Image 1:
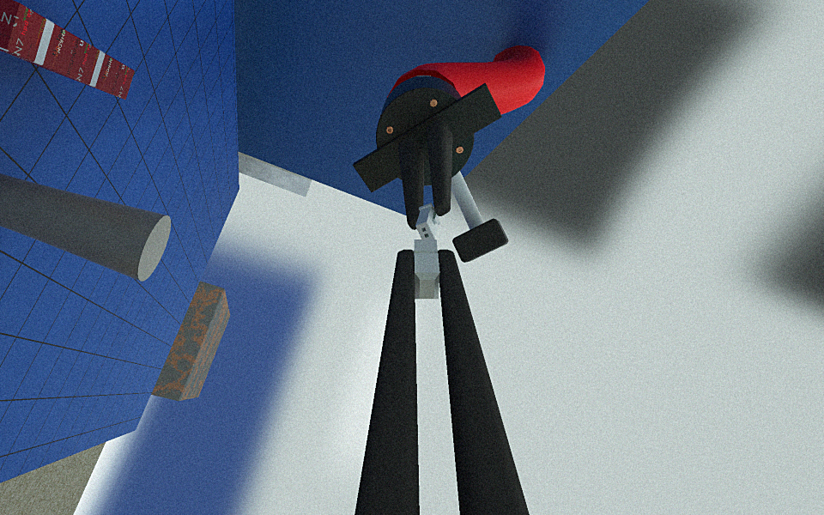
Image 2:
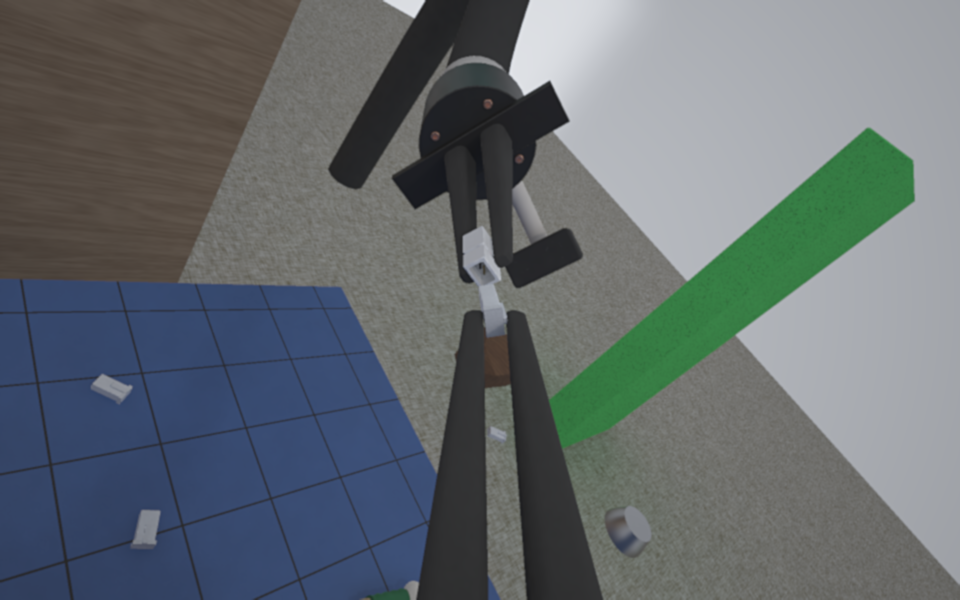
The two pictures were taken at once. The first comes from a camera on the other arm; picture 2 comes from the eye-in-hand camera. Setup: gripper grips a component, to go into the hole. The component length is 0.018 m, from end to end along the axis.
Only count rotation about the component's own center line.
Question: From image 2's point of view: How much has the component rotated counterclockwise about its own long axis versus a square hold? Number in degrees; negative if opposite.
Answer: +7
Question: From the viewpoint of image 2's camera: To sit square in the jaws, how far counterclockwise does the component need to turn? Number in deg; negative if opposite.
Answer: -7
